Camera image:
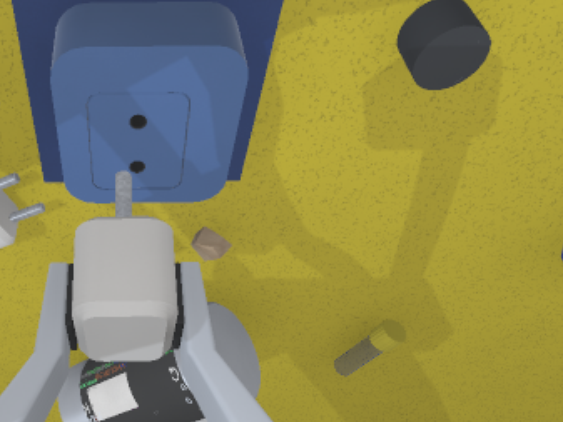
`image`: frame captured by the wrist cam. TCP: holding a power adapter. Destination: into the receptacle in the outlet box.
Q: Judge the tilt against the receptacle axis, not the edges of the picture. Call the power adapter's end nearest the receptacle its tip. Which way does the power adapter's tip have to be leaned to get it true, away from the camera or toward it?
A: Away
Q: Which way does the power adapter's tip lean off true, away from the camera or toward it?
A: Toward
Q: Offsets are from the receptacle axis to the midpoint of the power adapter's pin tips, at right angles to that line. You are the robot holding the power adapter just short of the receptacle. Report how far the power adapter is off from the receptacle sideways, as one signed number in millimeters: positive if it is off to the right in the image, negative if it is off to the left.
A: -4.7 mm
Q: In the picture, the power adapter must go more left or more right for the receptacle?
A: More right
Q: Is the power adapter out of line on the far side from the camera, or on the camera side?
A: On the camera side, 11.8 mm.
